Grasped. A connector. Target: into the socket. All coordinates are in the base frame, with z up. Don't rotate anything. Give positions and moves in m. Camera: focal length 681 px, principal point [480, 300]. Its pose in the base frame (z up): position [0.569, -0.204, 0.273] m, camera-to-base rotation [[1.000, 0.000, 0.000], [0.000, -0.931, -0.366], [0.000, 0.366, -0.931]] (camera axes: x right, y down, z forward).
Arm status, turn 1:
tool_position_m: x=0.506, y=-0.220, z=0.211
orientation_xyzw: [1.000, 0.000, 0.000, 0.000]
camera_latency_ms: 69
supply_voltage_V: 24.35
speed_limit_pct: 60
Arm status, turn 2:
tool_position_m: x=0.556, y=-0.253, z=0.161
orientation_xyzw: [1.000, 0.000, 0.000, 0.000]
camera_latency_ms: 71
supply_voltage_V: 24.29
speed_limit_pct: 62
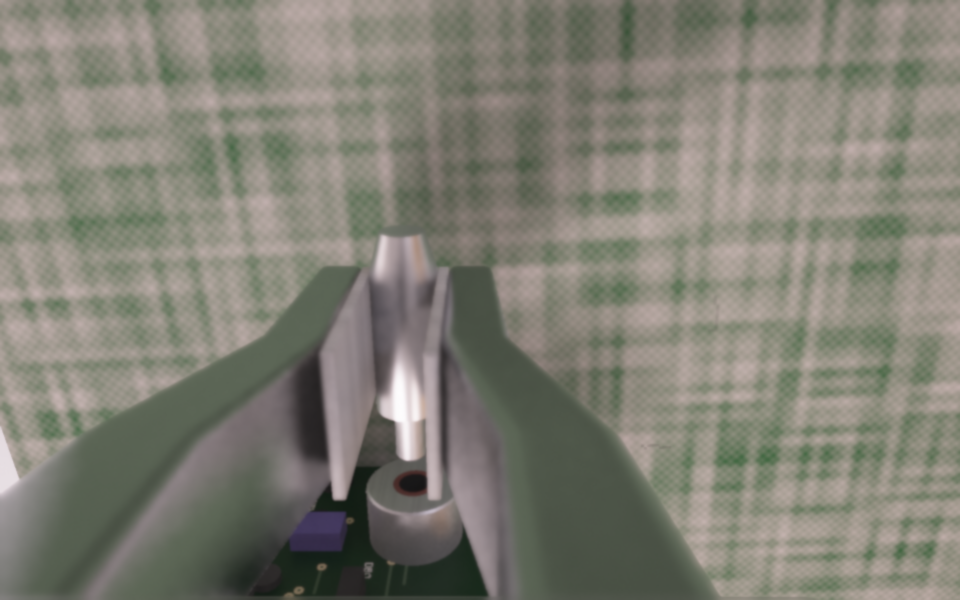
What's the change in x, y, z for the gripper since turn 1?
x=0.050, y=-0.033, z=-0.050

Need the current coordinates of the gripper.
x=0.556, y=-0.253, z=0.161

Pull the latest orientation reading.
[1.000, 0.000, 0.000, 0.000]
